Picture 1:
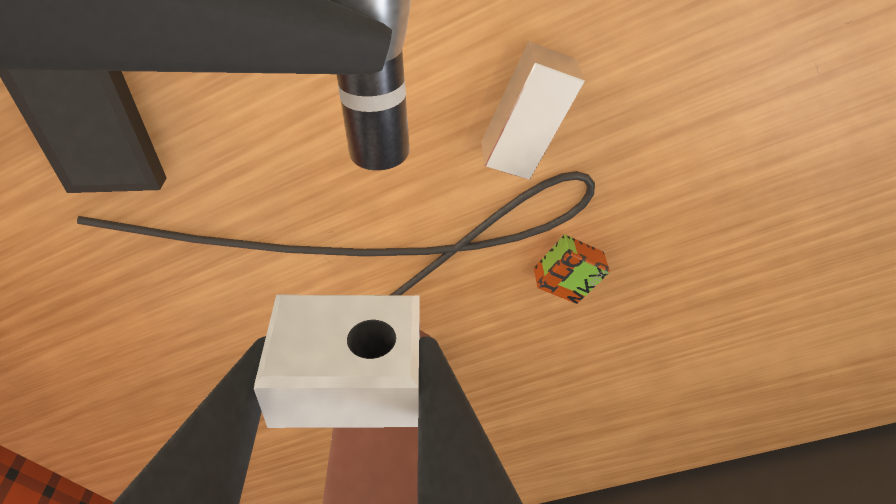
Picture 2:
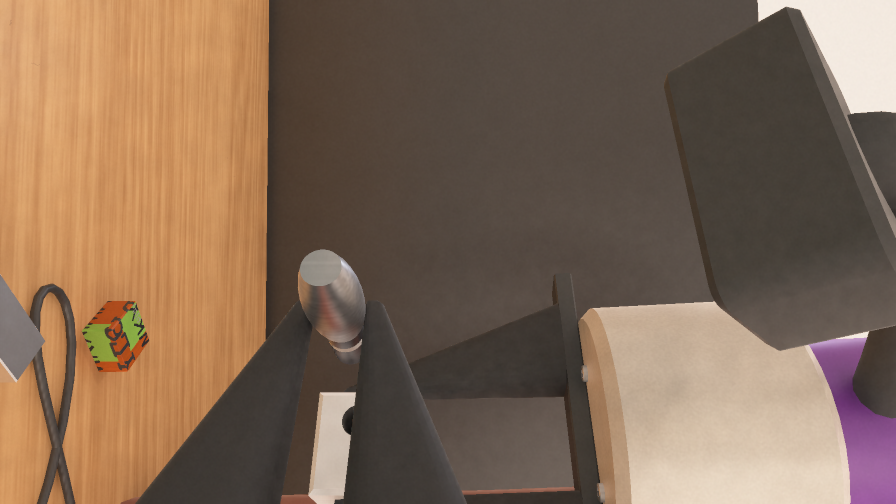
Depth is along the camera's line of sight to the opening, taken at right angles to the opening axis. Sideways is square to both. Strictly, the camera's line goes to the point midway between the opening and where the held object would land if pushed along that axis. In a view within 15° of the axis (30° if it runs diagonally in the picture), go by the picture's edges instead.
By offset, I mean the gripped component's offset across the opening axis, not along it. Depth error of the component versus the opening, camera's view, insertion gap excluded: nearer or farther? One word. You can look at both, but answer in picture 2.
farther
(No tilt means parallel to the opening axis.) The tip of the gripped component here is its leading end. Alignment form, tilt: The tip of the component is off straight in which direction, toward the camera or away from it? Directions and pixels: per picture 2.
The tip is off straight by 3° away from the camera.
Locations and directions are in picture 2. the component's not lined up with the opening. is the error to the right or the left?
to the right
